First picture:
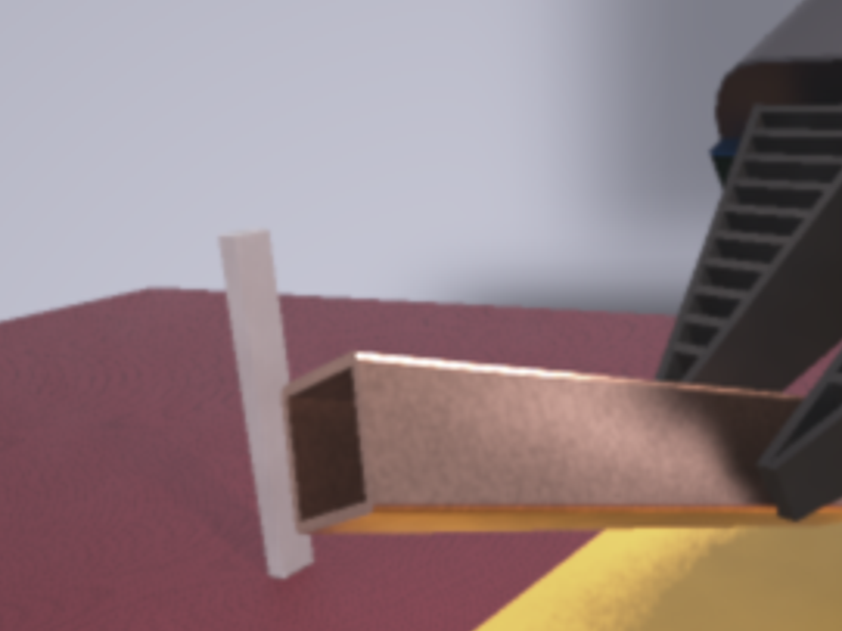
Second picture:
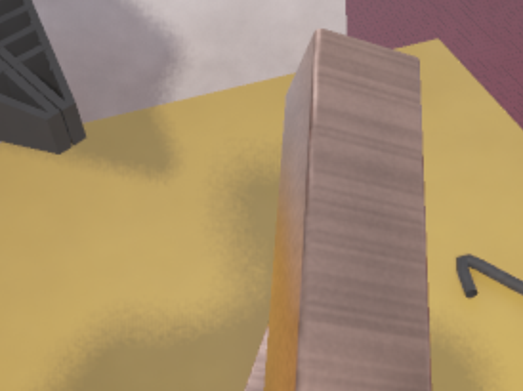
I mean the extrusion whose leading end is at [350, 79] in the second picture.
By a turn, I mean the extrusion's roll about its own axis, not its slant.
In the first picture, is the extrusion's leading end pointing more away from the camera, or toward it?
toward
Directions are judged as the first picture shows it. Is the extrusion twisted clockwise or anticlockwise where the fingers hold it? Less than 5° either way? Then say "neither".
anticlockwise
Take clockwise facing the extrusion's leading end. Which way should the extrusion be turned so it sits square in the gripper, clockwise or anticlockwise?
clockwise
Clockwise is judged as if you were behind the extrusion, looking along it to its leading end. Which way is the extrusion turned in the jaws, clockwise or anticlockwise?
clockwise
